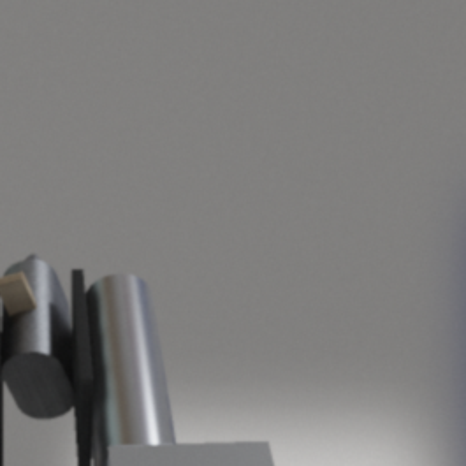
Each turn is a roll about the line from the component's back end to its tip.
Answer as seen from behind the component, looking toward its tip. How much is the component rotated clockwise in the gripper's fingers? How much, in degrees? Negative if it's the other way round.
-17
